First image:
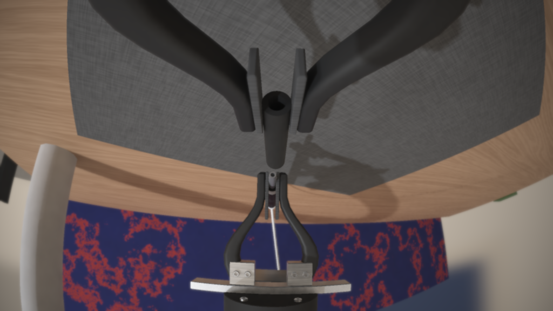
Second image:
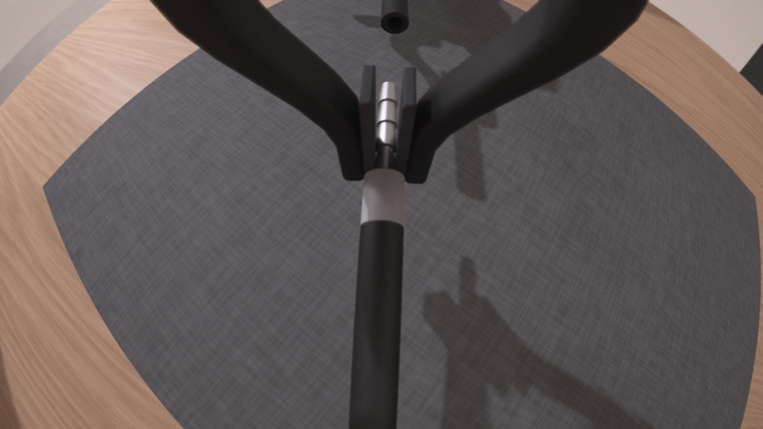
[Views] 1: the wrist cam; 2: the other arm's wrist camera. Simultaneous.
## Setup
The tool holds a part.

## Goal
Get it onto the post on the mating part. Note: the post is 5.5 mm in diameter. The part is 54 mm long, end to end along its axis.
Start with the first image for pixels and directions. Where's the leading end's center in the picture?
(275, 160)
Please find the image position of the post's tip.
(272, 174)
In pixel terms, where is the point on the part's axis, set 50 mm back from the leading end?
(276, 109)
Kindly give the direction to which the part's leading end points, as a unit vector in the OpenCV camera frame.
[-0.01, 0.36, 0.93]
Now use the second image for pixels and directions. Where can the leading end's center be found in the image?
(394, 23)
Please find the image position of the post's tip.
(388, 86)
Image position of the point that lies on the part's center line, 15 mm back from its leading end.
(394, 2)
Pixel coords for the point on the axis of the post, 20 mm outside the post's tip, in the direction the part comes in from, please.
(390, 43)
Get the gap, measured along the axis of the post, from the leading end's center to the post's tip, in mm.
31 mm
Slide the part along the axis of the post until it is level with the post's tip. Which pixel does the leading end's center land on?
(392, 85)
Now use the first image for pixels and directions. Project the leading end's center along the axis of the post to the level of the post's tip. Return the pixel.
(274, 175)
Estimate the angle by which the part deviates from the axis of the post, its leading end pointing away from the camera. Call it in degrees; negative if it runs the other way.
-1
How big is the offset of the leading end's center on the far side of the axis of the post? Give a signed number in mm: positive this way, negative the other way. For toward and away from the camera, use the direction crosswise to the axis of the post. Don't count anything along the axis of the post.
-1
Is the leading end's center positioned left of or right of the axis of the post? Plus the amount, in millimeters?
right, 1 mm
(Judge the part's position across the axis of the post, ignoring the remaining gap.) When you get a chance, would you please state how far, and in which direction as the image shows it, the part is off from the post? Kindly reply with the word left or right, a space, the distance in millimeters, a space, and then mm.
right 1 mm
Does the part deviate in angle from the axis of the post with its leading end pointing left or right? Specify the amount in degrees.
right, 1°
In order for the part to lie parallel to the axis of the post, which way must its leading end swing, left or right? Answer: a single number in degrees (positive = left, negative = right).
1
